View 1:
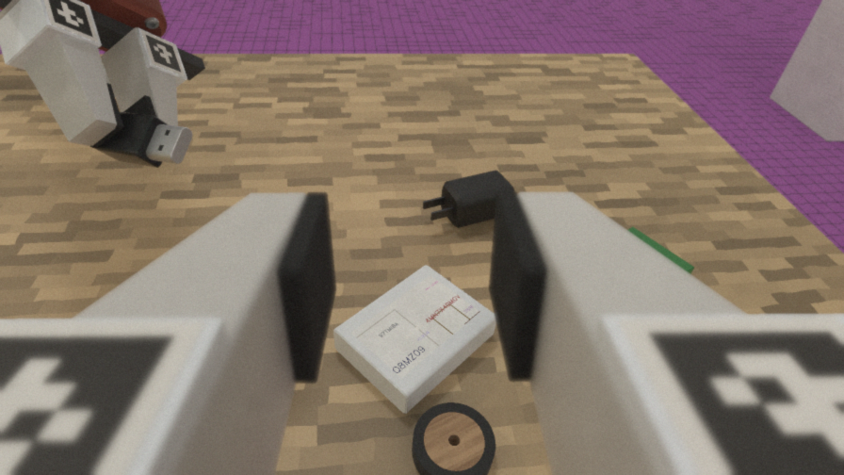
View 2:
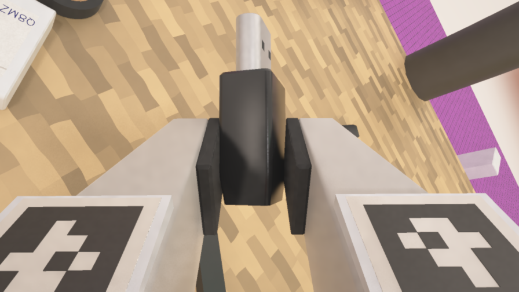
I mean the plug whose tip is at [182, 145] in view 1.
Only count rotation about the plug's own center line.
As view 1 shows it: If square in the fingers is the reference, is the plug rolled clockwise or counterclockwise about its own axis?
Clockwise
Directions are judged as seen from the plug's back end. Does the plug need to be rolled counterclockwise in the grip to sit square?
No
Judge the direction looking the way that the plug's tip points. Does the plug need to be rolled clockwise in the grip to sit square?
Yes
